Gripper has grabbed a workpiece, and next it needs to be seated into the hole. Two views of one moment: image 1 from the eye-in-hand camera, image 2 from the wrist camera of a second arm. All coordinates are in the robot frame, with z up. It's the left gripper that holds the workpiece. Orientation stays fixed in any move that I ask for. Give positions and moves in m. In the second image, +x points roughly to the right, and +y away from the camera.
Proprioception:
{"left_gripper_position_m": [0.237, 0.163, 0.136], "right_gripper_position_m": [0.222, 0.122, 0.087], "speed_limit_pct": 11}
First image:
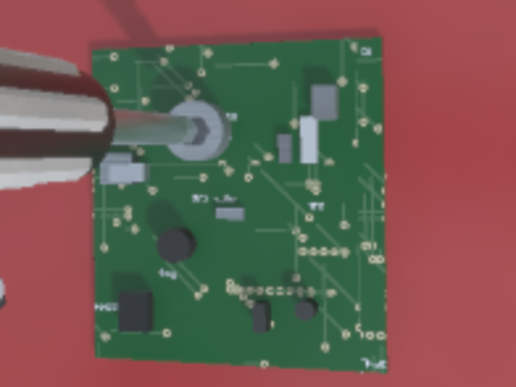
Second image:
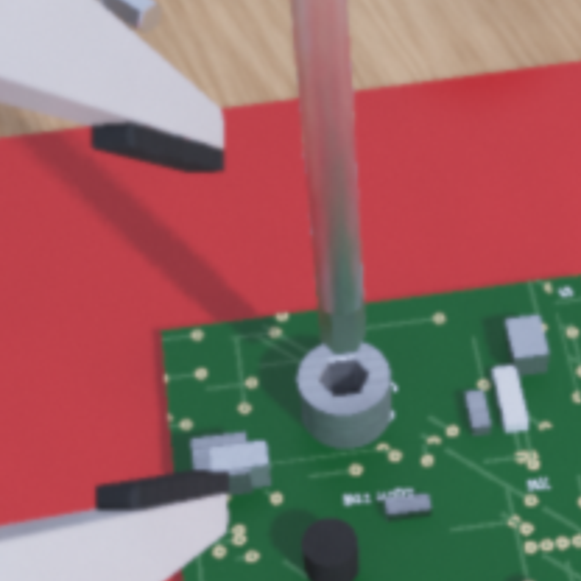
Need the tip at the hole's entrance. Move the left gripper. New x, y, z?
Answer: [0.237, 0.163, 0.127]
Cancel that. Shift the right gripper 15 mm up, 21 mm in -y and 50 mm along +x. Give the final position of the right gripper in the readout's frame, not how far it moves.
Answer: [0.272, 0.101, 0.102]
